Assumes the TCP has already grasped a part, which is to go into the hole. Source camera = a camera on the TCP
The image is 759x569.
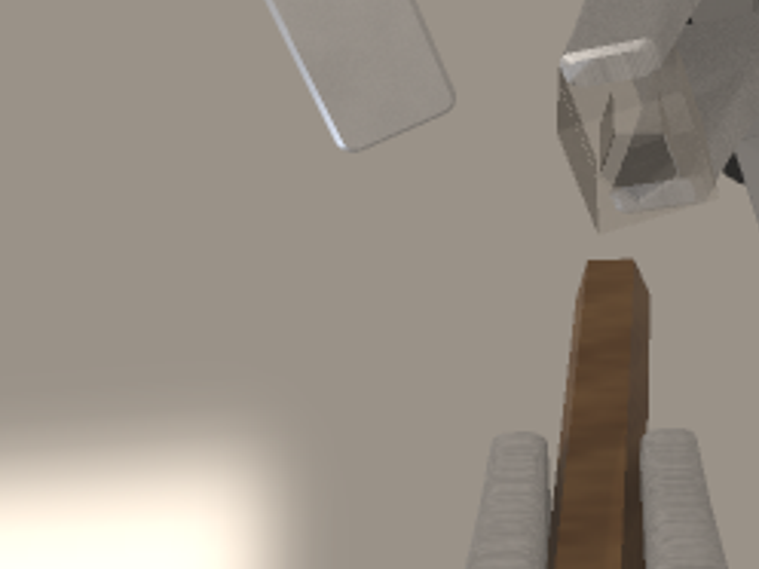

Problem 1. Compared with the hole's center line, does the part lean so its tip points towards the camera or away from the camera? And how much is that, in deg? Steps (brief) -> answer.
If it were straight, the part would be seen about 34° from end-on
It's seen about 35° from end-on
Its tail end leans 35 - 34 = 1° away from the camera, so its tip points towards the camera
So: 1 deg towards
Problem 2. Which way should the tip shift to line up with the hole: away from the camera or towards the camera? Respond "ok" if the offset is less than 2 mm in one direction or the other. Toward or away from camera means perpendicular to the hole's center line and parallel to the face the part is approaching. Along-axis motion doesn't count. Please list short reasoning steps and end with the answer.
Tip at [612, 286], hole at [639, 165]
Gap along the axis ≈ 23.5 mm
Pushed straight in, it lands at [608, 192]
Its miss has a component of 24.6 px away from the camera
Scale that way ≈ 6.33 px/mm
Offset = 24.6 / 6.33 = 3.9 mm
So: Towards
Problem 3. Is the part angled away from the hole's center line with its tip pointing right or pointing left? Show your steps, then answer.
Tip at [612, 286]
30 mm back along its center line: [600, 459]
If it were straight, that would be at [619, 455]
The difference has a component of 19.1 px left
At about 10.11 px/mm, that's 19.1 / 10.11 = 1.9 mm
Its tail end leans asin(1.9 / 30) = 4° that way, so its tip points right
So: Right
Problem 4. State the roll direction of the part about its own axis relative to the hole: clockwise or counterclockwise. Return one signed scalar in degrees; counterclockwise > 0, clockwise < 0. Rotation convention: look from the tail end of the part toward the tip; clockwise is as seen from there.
3
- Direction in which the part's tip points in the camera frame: [0.02, -0.47, 0.88]
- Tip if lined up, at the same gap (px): [647, 256]
